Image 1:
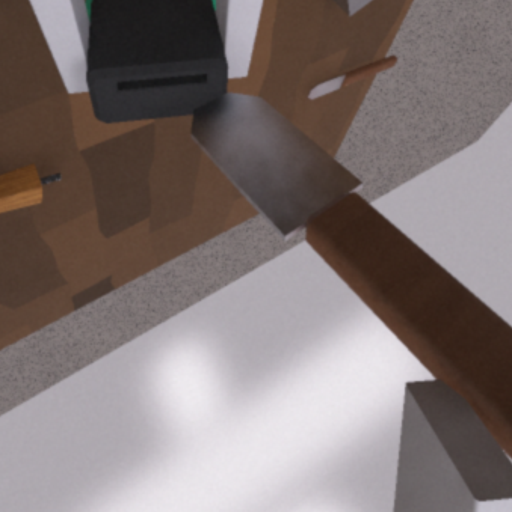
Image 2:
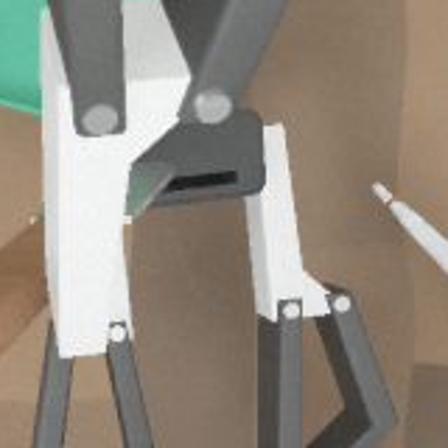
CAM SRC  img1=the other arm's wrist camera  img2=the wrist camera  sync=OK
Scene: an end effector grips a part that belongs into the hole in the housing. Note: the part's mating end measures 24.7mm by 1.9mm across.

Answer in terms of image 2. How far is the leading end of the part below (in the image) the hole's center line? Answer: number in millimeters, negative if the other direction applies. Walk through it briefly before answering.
Leading end at (139, 164), hole at (190, 182)
Gap along the axis ≈ 2.9 mm
Pushed straight in, it lands at (138, 163)
Its miss has a component of 19.5 px toward the top of the picture
Scale that way ≈ 3.62 px/mm
Offset = 19.5 / 3.62 = 5.4 mm
Answer: -5.4

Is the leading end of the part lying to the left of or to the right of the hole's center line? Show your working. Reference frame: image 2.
Leading end at (139, 164), hole at (190, 182)
Gap along the axis ≈ 2.9 mm
Pushed straight in, it lands at (138, 163)
Its miss has a component of 53.1 px to the left
Scale that way ≈ 3.56 px/mm
Offset = 53.1 / 3.56 = 14.9 mm
Answer: Left

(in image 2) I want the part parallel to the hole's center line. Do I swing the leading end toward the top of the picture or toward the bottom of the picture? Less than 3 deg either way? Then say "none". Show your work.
Leading end at (139, 164)
50 mm back along its center line: (76, 225)
If it were straight, that would be at (172, 185)
The difference has a component of 42.7 px toward the bottom of the picture
At about 4.47 px/mm, that's 42.7 / 4.47 = 9.6 mm
Its tail end leans asin(9.6 / 50) = 11° that way, so its leading end points toward the top of the picture
Answer: Down
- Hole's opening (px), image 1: (162, 83)
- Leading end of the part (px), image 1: (211, 101)
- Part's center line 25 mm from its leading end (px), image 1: (264, 152)
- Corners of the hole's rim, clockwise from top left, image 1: (116, 83), (207, 74), (207, 83), (118, 91)
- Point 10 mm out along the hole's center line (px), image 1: (165, 109)
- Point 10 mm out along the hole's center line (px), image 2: (198, 186)
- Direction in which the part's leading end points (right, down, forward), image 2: [0.37, -0.41, 0.84]
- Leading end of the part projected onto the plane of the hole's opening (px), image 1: (210, 94)
